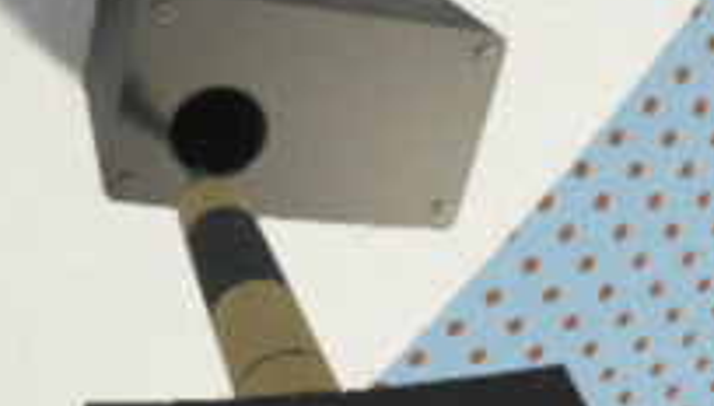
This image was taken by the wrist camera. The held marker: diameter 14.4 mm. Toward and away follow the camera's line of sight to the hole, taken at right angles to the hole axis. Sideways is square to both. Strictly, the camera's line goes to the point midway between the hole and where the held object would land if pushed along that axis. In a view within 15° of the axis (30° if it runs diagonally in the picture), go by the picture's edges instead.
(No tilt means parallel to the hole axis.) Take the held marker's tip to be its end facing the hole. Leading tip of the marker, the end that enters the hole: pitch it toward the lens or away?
Toward the lens
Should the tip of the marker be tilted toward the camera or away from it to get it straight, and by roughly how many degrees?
Toward the camera, 5°
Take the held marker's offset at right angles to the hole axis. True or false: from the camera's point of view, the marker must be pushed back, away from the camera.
False
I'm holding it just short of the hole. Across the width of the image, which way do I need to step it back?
To the right.
